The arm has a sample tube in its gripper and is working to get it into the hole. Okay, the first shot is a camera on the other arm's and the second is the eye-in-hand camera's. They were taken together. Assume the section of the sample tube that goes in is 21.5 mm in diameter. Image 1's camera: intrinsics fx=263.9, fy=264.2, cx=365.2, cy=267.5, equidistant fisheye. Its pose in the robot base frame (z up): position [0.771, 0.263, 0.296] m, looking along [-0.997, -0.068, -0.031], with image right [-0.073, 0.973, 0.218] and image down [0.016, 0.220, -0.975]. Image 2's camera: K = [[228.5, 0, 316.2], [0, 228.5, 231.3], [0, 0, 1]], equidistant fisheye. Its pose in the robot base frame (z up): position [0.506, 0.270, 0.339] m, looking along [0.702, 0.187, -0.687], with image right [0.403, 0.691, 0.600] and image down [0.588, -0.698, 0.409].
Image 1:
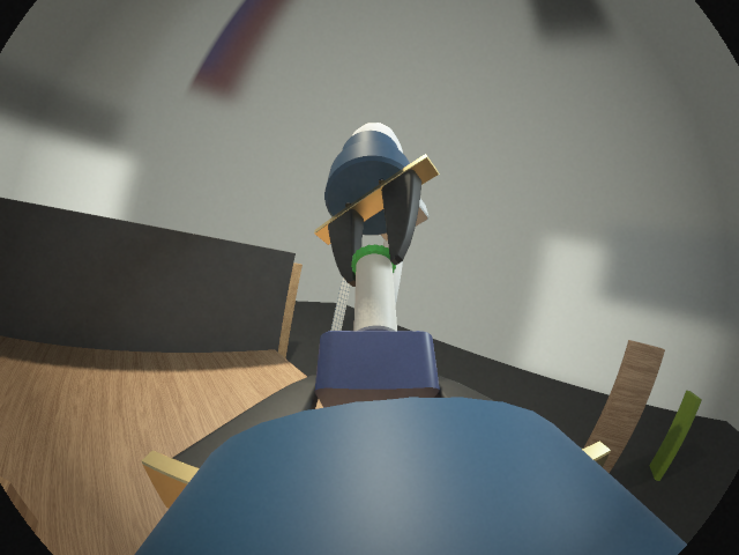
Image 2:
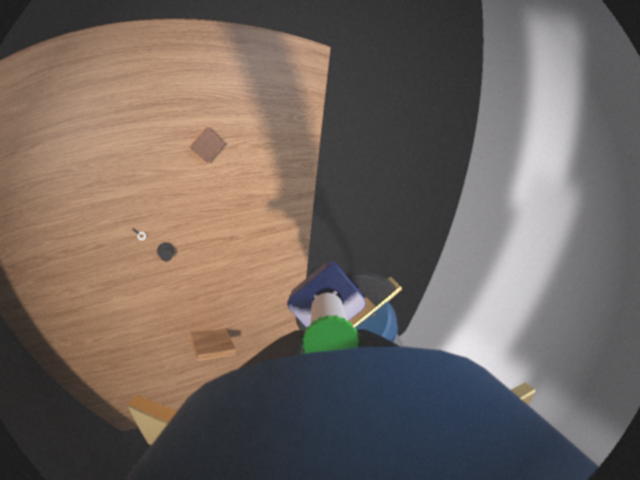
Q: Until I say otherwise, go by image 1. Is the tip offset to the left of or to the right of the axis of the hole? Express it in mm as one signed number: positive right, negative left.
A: 0

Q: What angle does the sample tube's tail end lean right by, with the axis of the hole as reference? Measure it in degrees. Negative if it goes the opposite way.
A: 0
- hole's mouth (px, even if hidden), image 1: [376, 353]
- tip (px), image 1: [375, 338]
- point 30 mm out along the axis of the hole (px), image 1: [375, 301]
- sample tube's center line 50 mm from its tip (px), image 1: [374, 264]
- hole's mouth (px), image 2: [326, 303]
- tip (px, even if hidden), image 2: [327, 307]
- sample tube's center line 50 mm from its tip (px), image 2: [330, 340]
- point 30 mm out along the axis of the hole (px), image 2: [328, 319]
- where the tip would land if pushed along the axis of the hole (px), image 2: [326, 303]
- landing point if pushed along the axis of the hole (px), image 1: [376, 352]
